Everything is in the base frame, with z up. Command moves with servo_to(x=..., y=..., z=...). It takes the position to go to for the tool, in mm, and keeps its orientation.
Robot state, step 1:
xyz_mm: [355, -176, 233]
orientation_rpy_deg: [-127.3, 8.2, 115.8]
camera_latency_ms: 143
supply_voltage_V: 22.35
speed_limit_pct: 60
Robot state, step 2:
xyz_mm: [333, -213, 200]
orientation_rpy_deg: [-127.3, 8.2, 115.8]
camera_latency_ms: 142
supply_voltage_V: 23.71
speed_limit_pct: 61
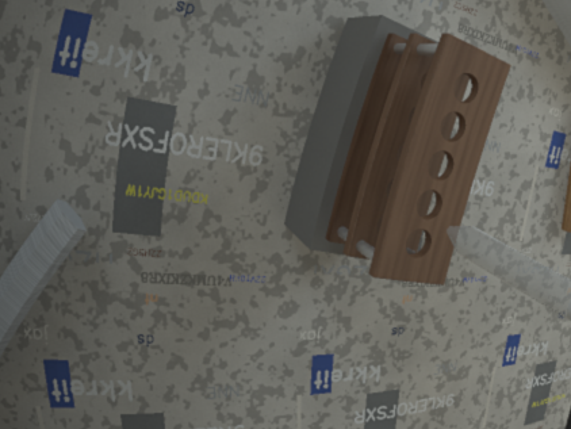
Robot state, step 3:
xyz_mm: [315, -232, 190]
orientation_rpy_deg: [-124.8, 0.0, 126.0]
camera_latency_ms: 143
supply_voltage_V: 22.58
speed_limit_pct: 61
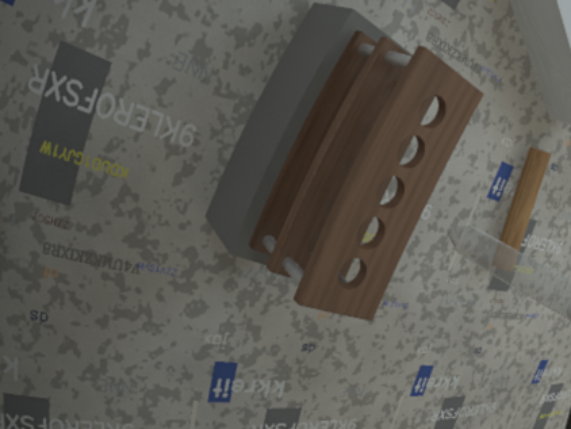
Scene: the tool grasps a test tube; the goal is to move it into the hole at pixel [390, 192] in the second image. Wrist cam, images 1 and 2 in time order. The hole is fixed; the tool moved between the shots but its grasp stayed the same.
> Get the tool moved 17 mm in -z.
servo_to(x=315, y=-232, z=173)
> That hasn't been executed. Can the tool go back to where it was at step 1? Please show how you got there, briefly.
Now at [315, -232, 190]
Move by [40, 56, 43]
x: 315 + 40 = 355
y: -232 + 56 = -176
z: 190 + 43 = 233
Answer: servo_to(x=355, y=-176, z=233)
